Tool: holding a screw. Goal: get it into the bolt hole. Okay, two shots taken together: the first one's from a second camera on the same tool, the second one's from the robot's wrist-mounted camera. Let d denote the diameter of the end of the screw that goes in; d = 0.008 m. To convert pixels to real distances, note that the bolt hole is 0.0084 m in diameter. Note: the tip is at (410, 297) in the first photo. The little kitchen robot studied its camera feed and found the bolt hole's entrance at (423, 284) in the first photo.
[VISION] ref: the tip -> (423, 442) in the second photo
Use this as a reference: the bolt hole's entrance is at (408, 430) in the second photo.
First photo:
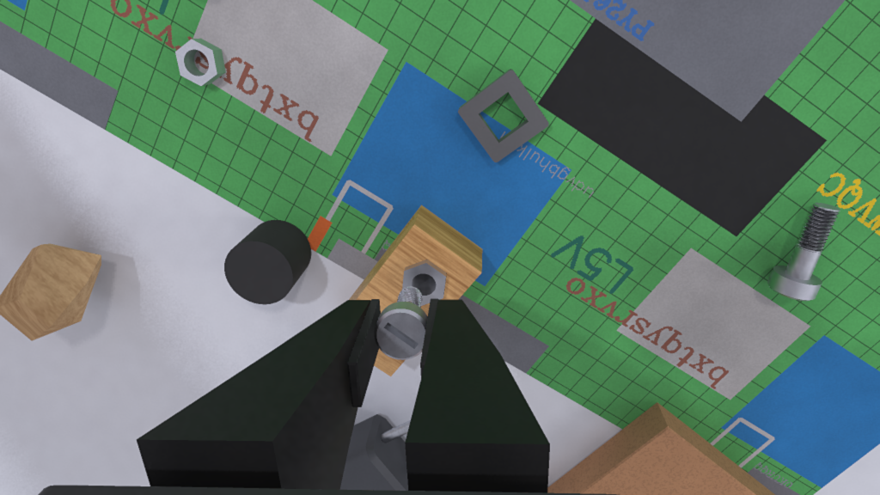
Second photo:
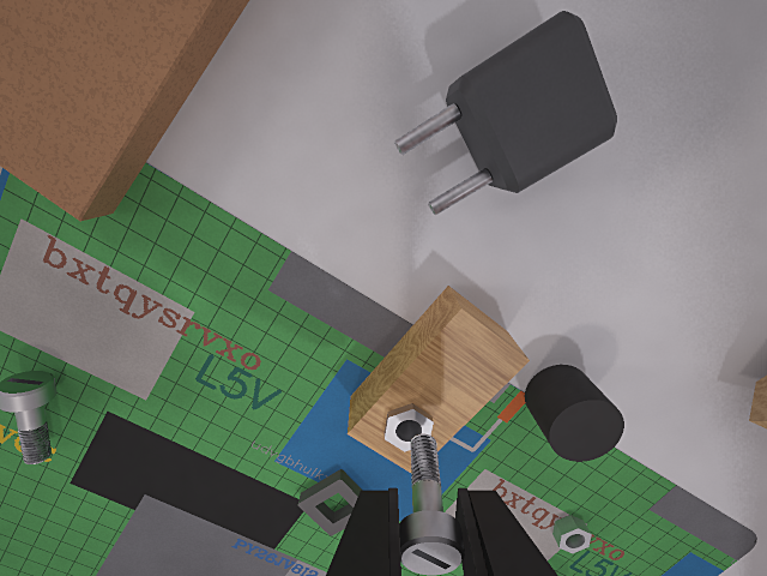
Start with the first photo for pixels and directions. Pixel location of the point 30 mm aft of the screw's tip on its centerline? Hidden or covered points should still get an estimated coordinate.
(402, 332)

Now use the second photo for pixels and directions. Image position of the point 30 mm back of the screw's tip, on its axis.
(430, 548)

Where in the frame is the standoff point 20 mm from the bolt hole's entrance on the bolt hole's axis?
(415, 481)

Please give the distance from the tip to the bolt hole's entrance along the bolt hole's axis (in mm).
7 mm

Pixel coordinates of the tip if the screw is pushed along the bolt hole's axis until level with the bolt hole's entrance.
(420, 427)

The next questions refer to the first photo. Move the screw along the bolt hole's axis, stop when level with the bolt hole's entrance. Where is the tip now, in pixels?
(413, 288)

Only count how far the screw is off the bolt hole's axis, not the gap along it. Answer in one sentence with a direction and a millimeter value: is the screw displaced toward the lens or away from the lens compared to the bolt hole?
It is displaced 2 mm away from the lens.

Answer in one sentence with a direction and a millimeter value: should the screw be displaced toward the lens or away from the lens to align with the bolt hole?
It should be displaced 2 mm toward the lens.

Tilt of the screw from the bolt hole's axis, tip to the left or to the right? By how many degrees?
left, 1°

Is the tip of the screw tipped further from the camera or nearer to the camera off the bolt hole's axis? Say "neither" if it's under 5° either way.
further

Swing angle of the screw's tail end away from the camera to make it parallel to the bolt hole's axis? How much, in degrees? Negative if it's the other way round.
9

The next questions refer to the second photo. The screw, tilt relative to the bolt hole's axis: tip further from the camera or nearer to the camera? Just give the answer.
nearer

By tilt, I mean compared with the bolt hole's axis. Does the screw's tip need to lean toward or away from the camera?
It needs to lean away from the camera.
